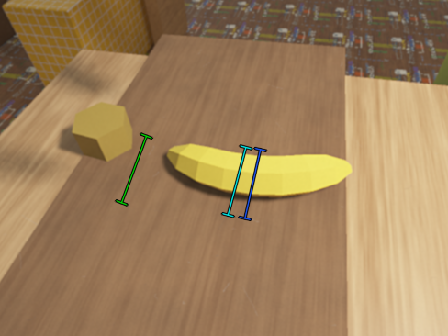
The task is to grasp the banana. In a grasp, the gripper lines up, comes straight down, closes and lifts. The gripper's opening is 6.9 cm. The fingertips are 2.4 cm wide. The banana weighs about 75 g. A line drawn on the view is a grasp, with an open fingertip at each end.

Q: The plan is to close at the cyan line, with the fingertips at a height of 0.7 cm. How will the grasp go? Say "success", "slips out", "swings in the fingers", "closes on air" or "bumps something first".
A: success
